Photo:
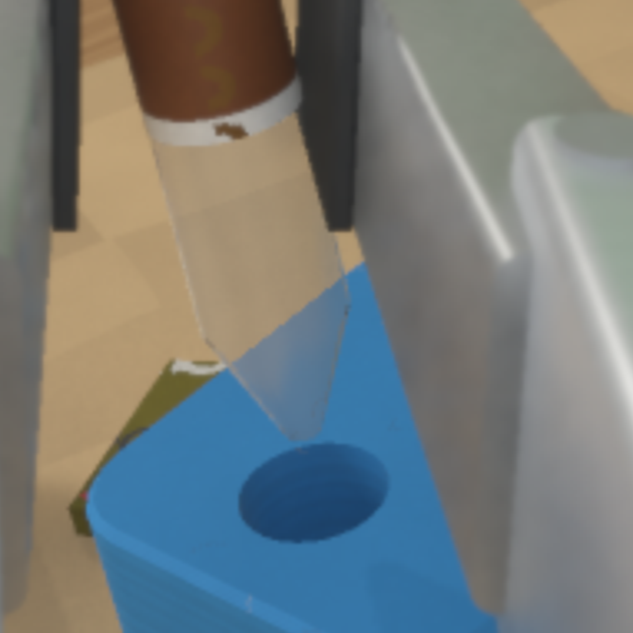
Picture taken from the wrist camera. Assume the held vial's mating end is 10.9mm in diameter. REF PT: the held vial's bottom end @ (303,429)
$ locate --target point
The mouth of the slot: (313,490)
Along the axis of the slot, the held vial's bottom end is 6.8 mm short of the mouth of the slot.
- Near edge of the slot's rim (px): (325,539)
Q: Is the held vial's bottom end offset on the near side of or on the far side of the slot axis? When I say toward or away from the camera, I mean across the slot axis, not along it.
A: Near side
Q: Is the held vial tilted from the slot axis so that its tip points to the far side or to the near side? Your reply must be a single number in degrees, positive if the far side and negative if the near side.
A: 0
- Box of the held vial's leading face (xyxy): [284, 418, 321, 441]
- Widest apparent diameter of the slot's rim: 154 px
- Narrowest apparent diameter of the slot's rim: 95 px
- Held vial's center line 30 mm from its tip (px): (209,52)
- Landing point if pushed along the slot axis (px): (323,508)
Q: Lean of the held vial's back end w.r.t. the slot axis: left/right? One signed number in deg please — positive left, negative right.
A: 0
